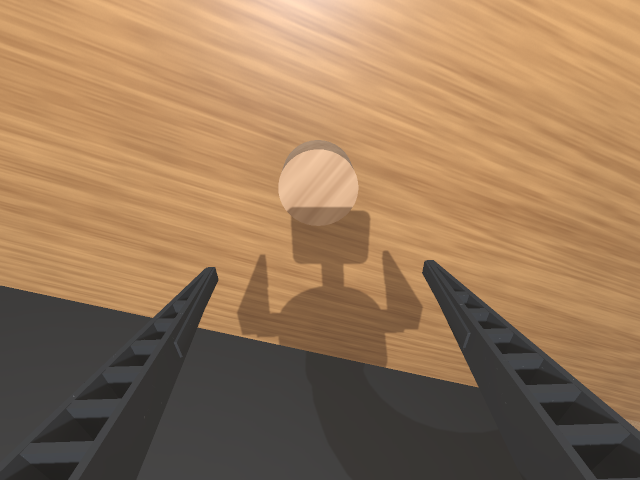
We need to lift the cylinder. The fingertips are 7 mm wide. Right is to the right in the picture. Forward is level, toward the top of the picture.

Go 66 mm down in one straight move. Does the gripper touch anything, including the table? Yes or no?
No
